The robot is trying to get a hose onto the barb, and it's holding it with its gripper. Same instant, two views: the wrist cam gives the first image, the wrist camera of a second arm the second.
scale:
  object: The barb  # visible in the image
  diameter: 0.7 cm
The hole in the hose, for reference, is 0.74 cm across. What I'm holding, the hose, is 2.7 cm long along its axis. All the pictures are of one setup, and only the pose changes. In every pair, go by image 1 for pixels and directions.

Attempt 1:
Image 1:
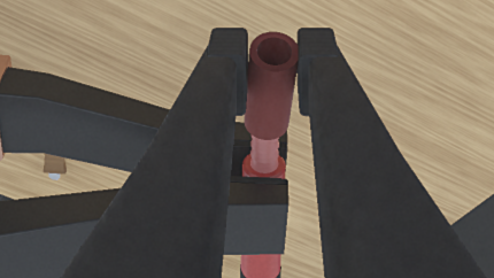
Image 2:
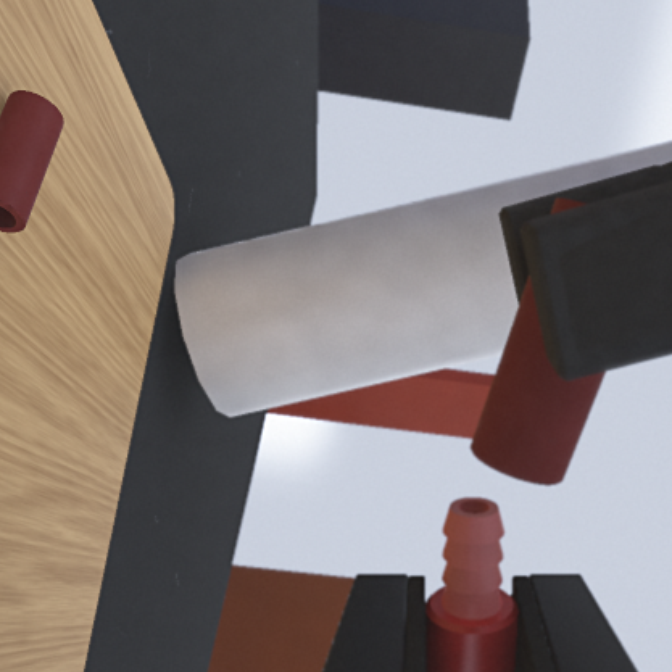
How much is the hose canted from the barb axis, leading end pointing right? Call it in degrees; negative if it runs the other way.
-2
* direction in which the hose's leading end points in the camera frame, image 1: [-0.05, 0.68, 0.73]

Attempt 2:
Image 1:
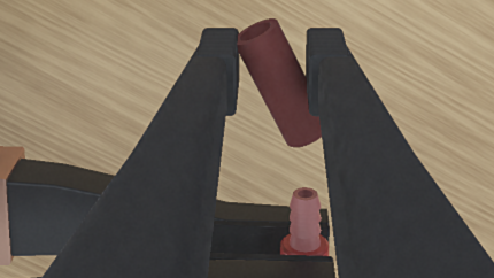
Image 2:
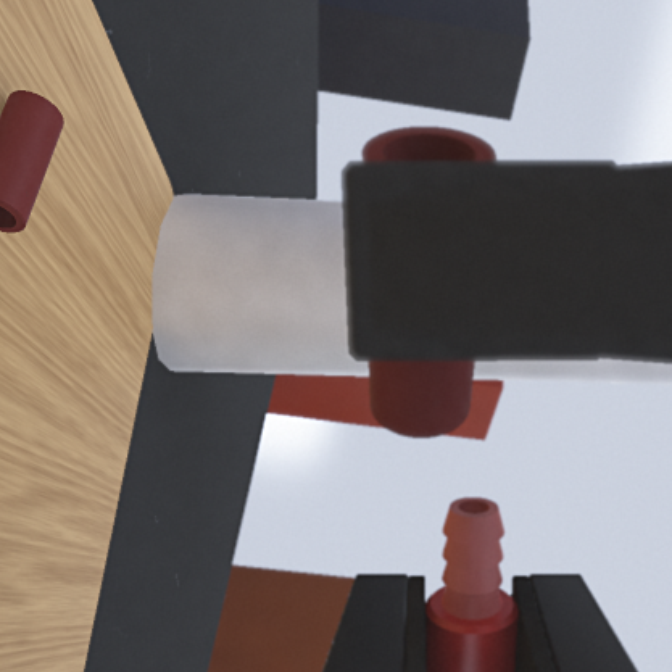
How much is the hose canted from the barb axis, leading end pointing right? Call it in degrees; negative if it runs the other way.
25
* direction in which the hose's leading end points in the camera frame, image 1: [0.44, 0.86, 0.26]

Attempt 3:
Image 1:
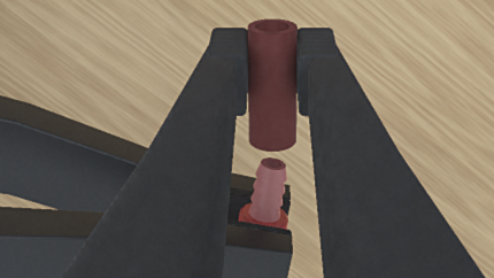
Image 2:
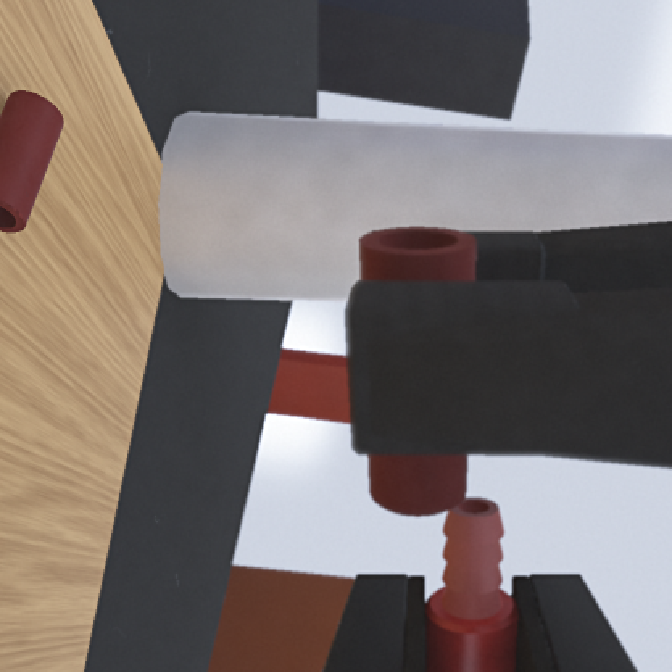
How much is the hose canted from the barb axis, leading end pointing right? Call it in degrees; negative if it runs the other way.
9
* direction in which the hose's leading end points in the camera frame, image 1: [0.01, 0.97, 0.26]

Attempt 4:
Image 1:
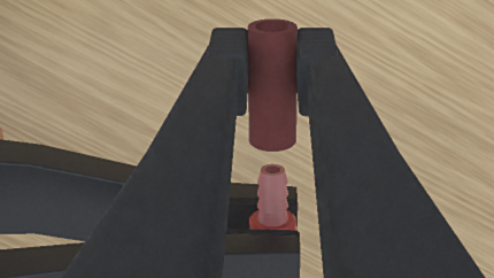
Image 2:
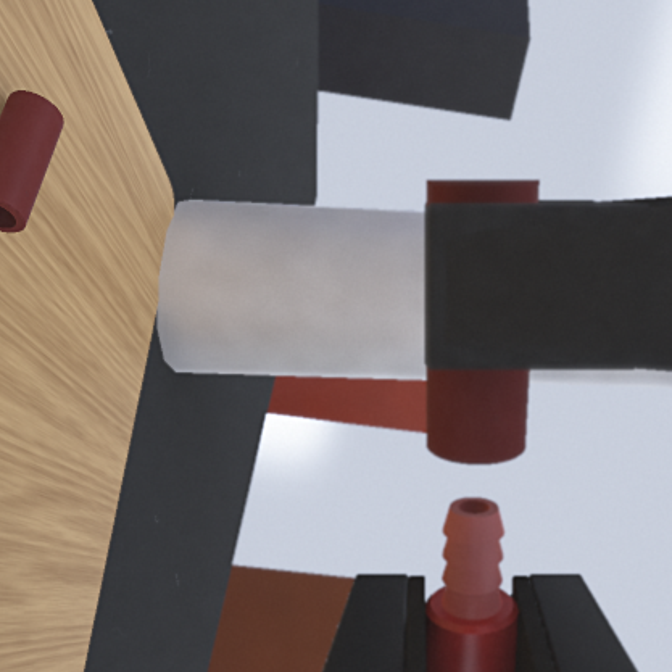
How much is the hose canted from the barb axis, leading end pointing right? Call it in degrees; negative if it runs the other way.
0
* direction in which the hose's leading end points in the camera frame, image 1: [0.01, 0.97, 0.26]

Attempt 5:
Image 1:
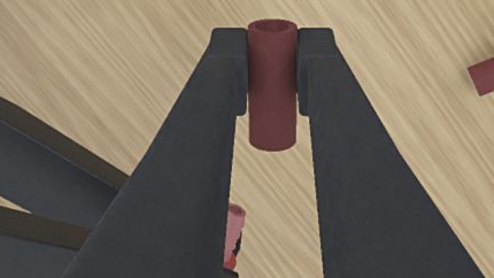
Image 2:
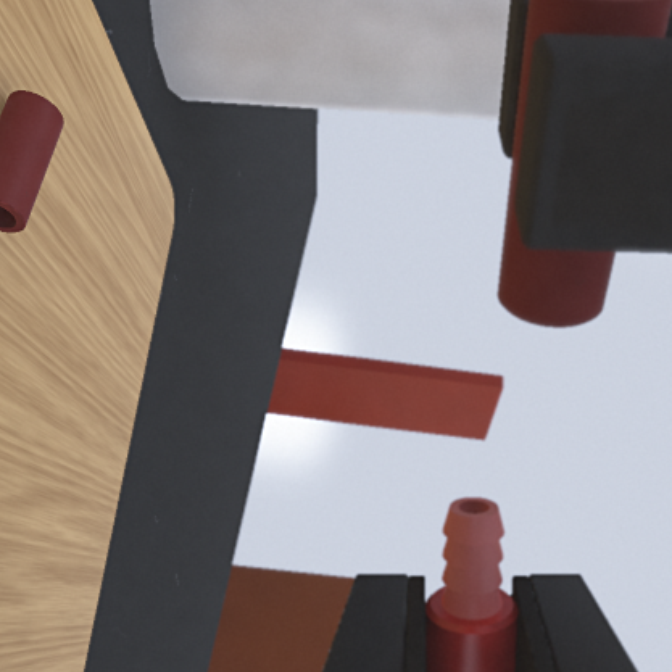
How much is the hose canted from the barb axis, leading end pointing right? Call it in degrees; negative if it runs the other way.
21
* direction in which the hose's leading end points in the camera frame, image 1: [0.01, 0.97, 0.26]
